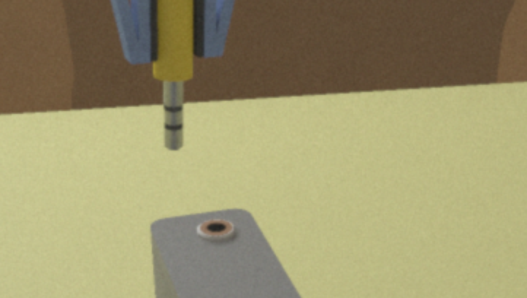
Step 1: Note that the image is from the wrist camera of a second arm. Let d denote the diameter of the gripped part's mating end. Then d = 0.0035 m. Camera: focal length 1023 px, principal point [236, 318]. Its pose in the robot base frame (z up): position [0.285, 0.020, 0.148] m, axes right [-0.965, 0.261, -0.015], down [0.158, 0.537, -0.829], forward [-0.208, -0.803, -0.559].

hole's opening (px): [216, 227]
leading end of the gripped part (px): [173, 148]
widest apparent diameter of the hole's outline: 20 px
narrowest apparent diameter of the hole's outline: 10 px
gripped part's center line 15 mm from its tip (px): [173, 70]
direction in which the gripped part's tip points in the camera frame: [-0.03, 0.86, 0.52]
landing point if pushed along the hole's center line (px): [179, 249]
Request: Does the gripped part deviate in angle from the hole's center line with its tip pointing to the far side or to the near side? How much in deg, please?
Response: 3 deg to the near side
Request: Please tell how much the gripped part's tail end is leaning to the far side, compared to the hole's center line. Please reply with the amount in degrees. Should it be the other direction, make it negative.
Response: 3
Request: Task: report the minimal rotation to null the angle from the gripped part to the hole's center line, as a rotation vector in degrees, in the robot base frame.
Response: [-2, 3, 0]
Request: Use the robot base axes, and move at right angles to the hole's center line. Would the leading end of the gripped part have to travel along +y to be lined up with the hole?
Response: no
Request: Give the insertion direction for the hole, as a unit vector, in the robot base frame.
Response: [0.00, 0.00, -1.00]
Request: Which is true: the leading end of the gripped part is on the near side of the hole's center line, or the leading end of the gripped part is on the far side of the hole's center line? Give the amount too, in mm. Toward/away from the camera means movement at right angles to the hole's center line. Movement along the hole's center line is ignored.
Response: 8.5 mm to the near side
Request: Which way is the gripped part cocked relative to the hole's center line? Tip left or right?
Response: left
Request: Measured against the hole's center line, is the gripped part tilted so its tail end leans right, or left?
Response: right
